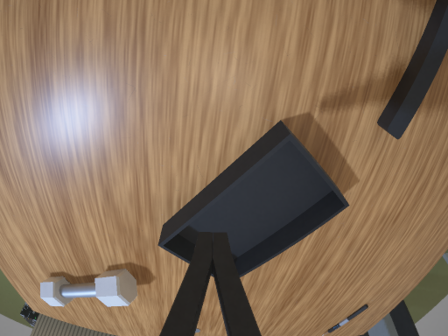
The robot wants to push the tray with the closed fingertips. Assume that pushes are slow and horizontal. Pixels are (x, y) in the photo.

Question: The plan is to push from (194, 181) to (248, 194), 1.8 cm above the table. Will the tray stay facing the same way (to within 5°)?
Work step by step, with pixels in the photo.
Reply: In the photo, it goes mostly right.
The center of mass is at (250, 214). Projected to the push's height, it's at (251, 219).
The push's line passes above the center of mass.
Pushing right, above the center of mass, turns it clockwise.
Answer: No.
